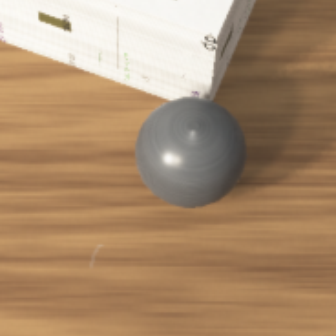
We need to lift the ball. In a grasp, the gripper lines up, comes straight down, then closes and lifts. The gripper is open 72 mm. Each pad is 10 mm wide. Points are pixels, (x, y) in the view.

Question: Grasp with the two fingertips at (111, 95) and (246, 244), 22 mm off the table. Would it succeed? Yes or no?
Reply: Yes
